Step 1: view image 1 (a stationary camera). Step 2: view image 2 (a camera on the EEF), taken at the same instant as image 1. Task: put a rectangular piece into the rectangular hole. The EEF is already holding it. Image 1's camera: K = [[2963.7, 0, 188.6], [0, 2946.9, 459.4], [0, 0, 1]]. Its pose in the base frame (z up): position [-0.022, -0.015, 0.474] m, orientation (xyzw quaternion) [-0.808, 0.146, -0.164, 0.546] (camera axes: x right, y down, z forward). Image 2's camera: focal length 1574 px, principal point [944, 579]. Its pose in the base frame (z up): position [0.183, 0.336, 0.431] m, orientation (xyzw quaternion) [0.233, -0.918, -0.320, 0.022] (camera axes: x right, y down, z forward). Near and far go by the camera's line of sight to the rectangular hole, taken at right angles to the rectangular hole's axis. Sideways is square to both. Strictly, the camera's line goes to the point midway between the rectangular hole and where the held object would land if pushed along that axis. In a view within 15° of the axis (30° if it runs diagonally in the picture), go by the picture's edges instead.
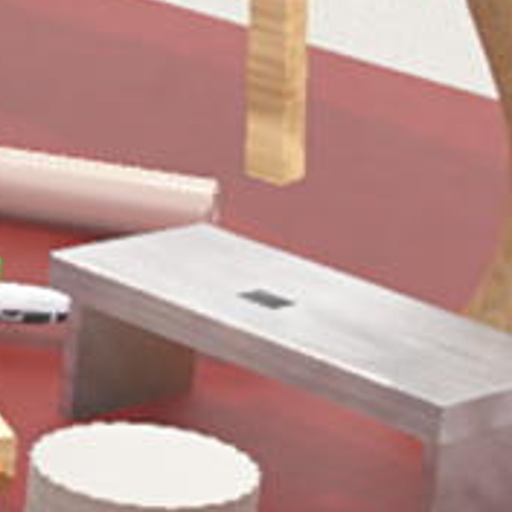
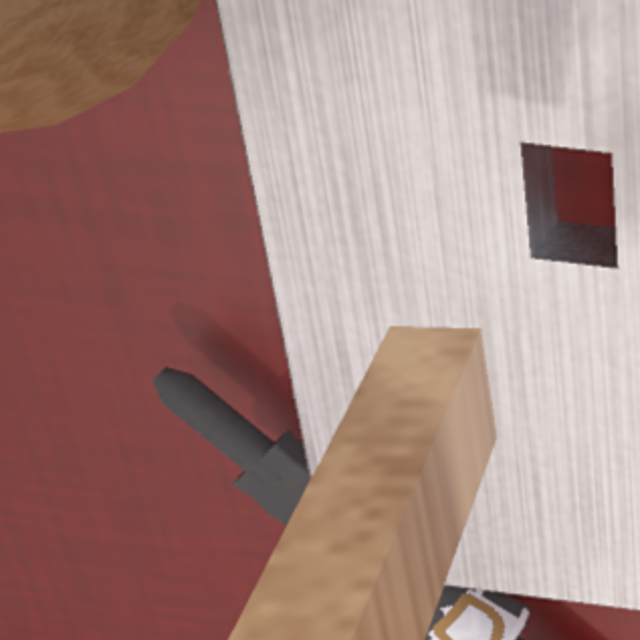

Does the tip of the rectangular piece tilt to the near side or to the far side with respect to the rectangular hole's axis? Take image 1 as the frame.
Far side
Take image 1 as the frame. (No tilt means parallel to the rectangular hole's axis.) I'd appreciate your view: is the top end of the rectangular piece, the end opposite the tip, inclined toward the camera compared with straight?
Yes
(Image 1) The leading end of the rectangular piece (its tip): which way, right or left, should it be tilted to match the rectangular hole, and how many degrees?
Left, 5.3°
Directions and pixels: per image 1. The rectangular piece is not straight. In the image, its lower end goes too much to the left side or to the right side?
right
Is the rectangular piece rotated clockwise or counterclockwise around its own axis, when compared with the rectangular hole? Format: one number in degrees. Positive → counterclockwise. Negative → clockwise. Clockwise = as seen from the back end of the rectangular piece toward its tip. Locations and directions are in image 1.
1.8
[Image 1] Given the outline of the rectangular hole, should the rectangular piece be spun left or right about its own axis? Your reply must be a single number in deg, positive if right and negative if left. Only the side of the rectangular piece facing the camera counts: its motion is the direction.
-1.8
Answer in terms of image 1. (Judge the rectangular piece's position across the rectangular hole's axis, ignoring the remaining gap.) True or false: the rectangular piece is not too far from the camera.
False
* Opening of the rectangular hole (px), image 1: [266, 299]
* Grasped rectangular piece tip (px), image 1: [274, 175]
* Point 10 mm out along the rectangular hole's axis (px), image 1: [273, 241]
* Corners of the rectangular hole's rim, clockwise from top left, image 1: [233, 294], [259, 289], [299, 303], [272, 309]
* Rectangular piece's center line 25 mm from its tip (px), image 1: [277, 28]
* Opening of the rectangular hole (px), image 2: [570, 206]
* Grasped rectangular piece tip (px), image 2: [445, 381]
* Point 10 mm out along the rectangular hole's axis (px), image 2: [524, 269]
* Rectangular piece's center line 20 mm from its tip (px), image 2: [359, 580]
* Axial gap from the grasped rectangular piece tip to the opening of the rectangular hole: 20.0 mm
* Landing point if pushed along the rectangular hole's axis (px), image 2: [547, 241]
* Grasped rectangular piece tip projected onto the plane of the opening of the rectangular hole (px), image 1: [260, 292]
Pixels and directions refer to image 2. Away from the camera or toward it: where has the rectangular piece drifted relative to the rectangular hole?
Away from it
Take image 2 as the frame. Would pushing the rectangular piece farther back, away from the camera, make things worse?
Yes
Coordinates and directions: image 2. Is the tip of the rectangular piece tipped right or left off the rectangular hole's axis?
Left
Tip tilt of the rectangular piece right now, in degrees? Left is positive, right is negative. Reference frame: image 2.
+6.7°
